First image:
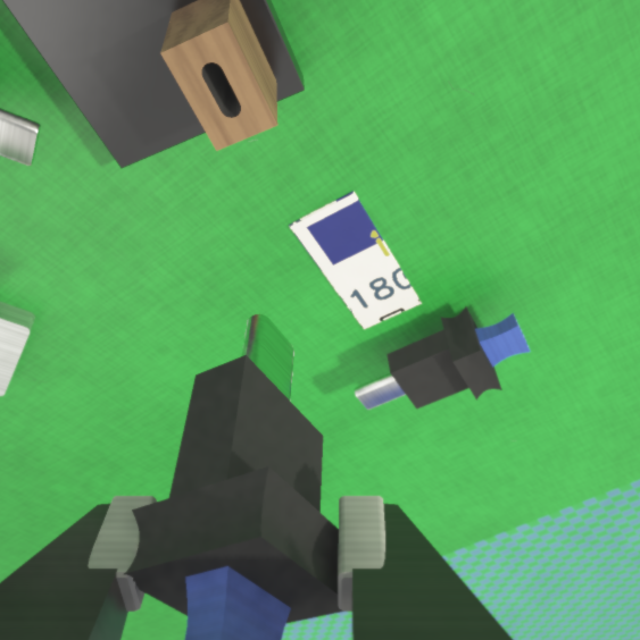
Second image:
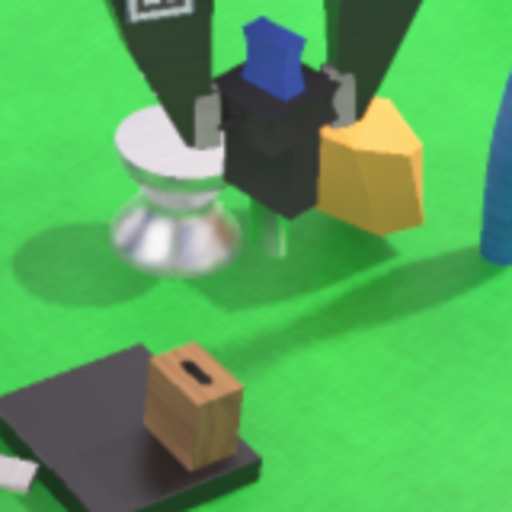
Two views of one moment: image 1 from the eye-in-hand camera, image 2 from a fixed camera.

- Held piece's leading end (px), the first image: [271, 335]
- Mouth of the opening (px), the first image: [221, 90]
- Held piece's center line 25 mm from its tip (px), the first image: [259, 436]
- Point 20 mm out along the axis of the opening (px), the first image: [217, 130]
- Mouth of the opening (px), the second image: [196, 372]
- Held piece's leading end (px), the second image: [268, 246]
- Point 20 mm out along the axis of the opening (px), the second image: [201, 320]
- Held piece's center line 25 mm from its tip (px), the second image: [270, 172]
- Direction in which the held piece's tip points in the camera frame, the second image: [0.08, 0.73, 0.68]
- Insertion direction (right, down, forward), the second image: [-0.01, 0.76, 0.65]
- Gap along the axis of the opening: 62 mm
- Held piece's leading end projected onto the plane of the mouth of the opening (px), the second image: [246, 416]
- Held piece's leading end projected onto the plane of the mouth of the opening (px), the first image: [269, 175]
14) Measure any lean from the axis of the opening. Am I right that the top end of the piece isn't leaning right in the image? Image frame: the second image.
Yes
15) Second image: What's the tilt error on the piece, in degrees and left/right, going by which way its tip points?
5° right
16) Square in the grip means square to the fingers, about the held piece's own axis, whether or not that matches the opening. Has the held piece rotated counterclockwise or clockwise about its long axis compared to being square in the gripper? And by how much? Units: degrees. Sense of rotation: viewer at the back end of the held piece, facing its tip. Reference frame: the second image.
Counterclockwise, 29°
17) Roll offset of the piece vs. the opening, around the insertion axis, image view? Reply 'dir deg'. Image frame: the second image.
ccw 8
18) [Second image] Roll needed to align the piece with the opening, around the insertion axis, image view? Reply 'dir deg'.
cw 8
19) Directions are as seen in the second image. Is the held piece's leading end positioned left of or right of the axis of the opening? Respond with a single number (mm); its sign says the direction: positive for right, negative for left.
16
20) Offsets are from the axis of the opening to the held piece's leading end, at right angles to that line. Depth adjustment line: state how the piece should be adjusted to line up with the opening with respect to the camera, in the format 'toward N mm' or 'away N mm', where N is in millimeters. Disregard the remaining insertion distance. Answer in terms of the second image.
away 18 mm
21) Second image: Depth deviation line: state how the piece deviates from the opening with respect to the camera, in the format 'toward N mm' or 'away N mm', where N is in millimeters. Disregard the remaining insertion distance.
toward 18 mm
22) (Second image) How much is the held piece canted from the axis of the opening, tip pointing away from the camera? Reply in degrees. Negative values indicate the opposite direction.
3
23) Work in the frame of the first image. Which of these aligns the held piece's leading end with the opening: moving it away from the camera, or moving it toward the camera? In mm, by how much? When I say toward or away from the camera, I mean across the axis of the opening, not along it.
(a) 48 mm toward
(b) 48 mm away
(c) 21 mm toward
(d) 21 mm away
c
